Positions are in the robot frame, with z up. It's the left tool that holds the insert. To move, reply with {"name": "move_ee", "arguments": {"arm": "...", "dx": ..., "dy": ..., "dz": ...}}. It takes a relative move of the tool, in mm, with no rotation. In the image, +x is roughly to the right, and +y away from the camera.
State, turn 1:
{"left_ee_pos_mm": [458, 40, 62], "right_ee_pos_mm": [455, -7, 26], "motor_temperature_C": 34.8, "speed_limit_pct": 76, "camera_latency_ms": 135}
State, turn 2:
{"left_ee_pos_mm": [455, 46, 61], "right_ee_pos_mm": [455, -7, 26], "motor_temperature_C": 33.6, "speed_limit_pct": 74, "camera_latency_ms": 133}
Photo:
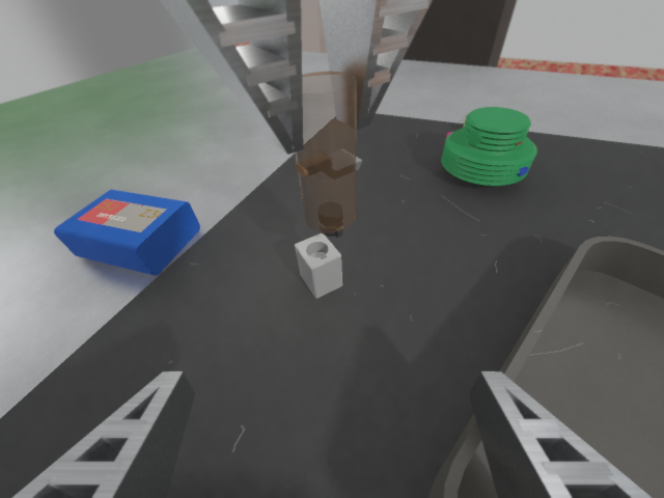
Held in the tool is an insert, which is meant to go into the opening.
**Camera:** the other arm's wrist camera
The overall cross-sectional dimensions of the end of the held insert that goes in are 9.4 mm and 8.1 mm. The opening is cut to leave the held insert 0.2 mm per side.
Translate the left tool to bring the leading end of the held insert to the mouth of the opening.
{"name": "move_ee", "arguments": {"arm": "left", "dx": -6, "dy": 0, "dz": -10}}
